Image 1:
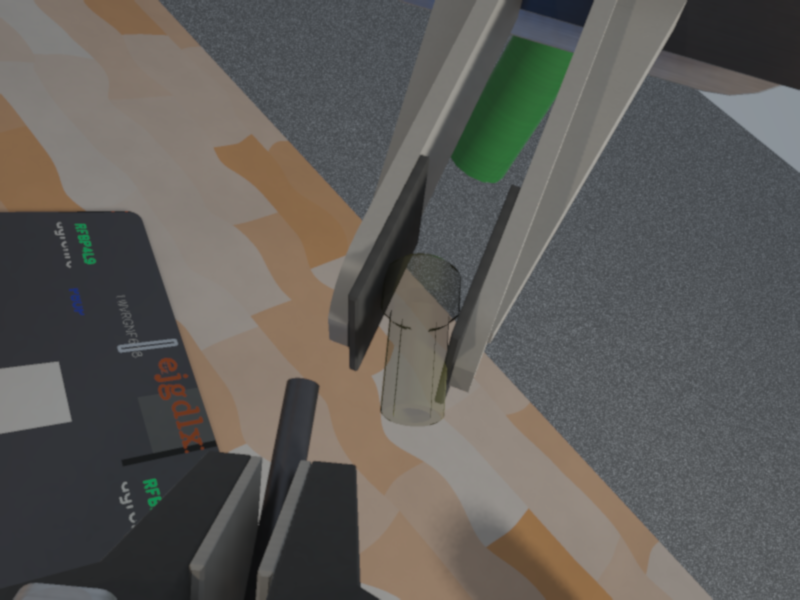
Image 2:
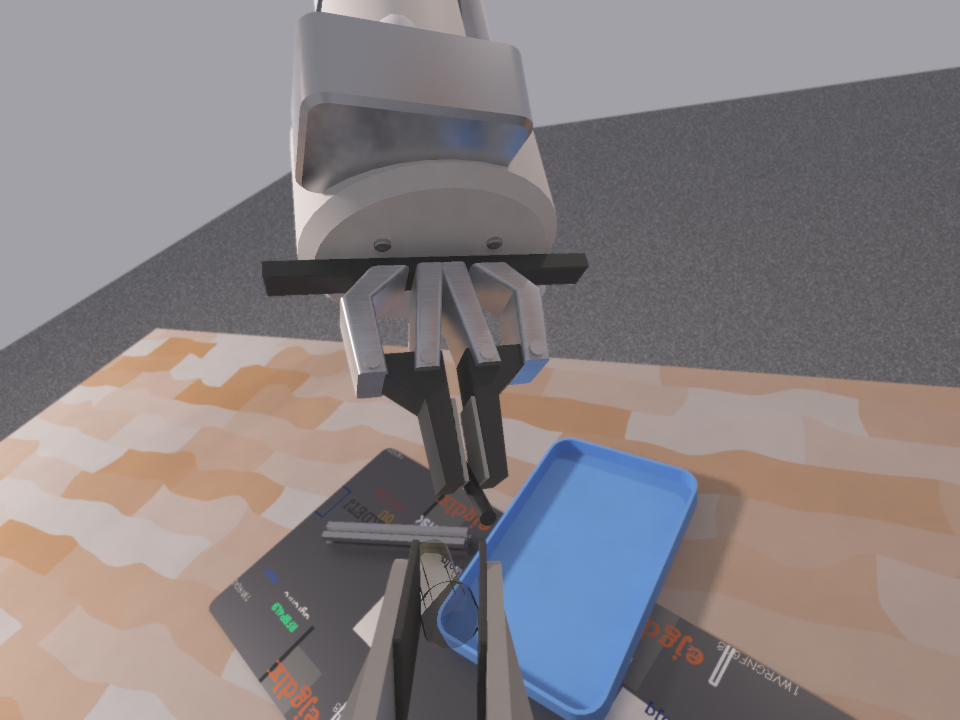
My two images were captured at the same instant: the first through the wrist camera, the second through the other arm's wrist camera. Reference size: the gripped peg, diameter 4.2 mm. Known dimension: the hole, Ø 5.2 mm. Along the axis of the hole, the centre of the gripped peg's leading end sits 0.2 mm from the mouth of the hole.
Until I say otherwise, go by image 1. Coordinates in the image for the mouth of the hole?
(411, 415)
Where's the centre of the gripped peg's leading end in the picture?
(303, 384)
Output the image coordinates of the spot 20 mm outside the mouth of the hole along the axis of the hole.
(399, 570)
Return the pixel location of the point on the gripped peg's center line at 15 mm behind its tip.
(281, 504)
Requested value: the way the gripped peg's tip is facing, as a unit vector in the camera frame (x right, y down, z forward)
[0.10, -0.86, 0.49]
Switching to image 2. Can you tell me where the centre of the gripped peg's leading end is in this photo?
(488, 518)
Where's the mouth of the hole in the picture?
(430, 554)
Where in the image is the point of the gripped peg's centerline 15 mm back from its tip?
(472, 488)
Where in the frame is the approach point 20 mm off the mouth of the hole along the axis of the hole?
(415, 509)
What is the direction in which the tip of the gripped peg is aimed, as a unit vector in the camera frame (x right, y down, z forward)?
[0.25, 0.26, -0.93]
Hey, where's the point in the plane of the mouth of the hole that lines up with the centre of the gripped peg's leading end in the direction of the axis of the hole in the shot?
(488, 518)
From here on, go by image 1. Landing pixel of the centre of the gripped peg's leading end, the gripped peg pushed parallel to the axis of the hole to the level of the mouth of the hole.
(303, 382)
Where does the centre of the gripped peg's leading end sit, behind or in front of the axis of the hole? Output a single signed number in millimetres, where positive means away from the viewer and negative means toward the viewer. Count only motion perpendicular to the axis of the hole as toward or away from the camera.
-6.8
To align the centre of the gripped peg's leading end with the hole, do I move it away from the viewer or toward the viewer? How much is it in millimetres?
Away, 6.8 mm
